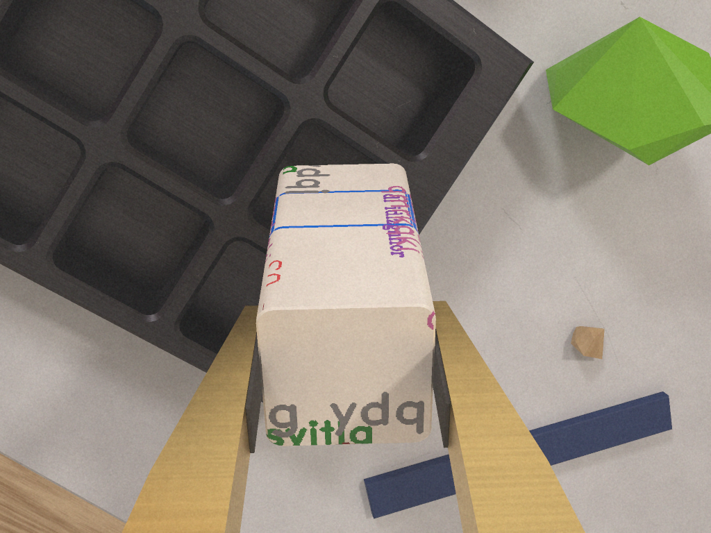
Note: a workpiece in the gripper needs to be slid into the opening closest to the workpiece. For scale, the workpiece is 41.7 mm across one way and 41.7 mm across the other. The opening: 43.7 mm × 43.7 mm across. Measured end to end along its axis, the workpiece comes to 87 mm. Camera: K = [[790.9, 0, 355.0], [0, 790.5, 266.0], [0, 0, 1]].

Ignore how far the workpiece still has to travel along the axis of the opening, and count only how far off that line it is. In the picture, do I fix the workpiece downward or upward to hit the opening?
Fix it upward in the picture.
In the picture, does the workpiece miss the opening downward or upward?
It misses downward in the picture.
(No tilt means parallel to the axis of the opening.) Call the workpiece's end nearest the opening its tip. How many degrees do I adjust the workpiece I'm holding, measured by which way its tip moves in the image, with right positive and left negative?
-9°
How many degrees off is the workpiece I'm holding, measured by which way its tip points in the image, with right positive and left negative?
9°
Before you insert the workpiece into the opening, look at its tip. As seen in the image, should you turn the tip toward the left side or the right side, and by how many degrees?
The left side, 9 degrees
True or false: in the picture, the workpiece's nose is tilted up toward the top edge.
True
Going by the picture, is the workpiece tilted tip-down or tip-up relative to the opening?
tip-up
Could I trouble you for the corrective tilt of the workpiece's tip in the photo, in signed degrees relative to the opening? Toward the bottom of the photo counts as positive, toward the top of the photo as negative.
+14°
